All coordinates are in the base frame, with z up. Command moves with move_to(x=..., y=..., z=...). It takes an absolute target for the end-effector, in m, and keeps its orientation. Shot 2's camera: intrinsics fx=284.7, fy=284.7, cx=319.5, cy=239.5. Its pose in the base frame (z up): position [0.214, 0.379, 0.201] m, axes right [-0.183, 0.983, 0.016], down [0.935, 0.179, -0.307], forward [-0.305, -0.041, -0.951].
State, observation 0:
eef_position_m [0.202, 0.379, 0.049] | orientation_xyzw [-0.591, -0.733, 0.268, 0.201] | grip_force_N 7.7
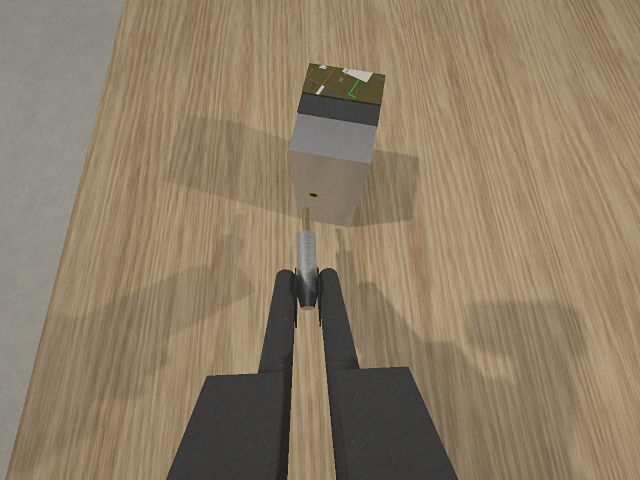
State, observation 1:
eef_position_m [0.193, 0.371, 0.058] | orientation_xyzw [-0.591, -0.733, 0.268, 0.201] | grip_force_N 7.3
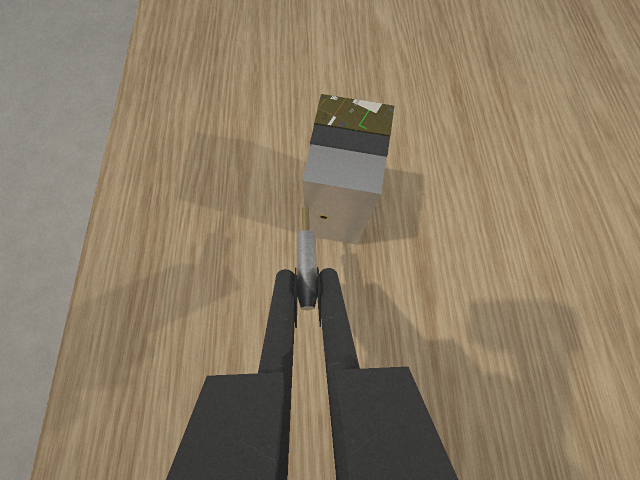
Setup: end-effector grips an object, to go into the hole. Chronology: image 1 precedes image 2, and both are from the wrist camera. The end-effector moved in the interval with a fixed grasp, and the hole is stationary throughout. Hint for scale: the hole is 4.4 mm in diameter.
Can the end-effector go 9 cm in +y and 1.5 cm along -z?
move_to(x=0.193, y=0.461, z=0.043)

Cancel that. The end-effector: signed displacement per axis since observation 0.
[-0.009, -0.008, 0.009]
